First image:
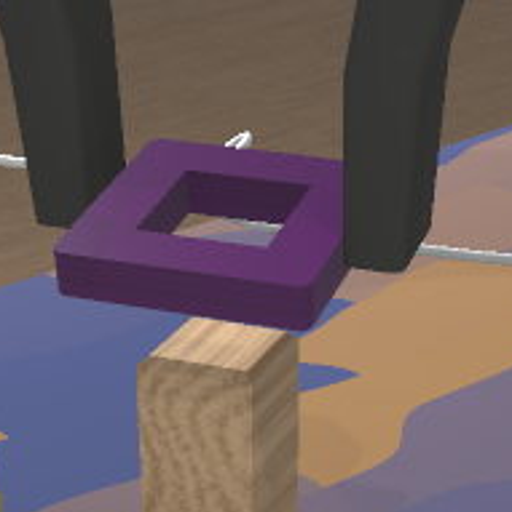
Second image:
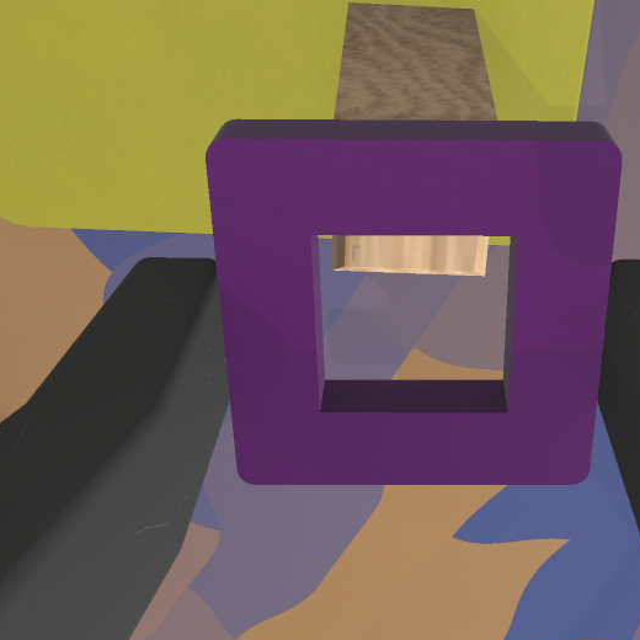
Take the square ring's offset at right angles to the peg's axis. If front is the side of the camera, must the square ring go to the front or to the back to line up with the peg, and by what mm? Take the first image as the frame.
To the front, 3.7 mm.
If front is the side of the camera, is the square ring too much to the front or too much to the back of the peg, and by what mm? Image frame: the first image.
Too much to the back, 3.7 mm.
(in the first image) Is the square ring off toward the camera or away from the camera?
away from the camera
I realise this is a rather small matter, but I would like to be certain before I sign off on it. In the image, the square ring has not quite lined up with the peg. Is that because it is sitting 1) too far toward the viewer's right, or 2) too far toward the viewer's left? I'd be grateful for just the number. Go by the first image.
1
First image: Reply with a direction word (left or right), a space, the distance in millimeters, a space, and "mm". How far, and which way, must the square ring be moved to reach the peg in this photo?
left 1.5 mm
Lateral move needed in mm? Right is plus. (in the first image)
-1.5 mm
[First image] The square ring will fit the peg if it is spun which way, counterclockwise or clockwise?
clockwise
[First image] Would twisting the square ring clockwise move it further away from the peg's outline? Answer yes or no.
No
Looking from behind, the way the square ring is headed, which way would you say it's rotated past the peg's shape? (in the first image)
Counterclockwise.
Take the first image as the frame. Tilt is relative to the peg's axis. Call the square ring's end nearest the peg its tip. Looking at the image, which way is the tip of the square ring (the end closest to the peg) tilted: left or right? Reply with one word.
right
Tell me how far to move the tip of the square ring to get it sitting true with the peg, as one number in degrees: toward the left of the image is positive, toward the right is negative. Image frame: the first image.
2°
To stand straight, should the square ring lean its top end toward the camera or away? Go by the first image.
away
